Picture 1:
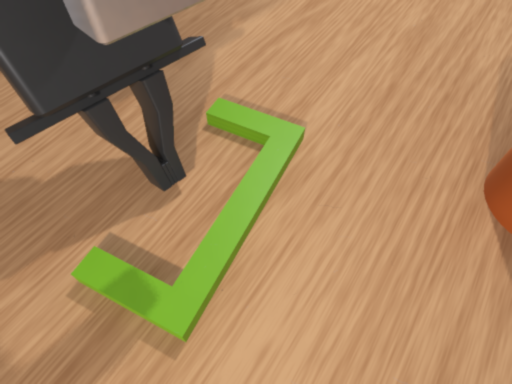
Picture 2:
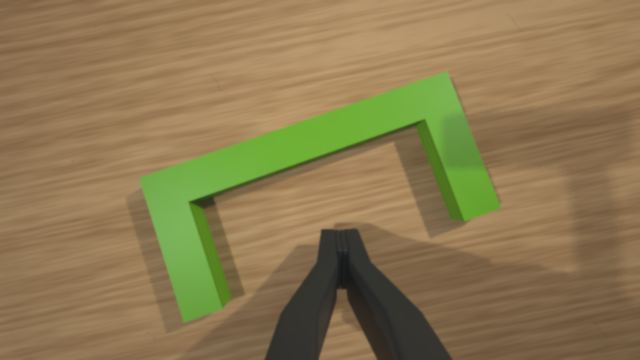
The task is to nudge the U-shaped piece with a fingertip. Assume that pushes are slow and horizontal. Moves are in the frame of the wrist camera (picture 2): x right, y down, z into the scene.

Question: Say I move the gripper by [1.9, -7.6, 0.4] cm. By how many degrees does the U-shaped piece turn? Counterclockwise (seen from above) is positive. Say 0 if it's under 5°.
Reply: 13

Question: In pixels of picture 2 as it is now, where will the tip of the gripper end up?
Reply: [374, 104]

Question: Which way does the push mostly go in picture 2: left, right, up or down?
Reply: up

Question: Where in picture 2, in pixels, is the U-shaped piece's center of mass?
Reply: [311, 170]

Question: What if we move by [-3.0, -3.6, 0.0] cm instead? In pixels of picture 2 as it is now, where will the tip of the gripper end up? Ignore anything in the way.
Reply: [280, 177]

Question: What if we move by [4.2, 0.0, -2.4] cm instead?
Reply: [443, 264]
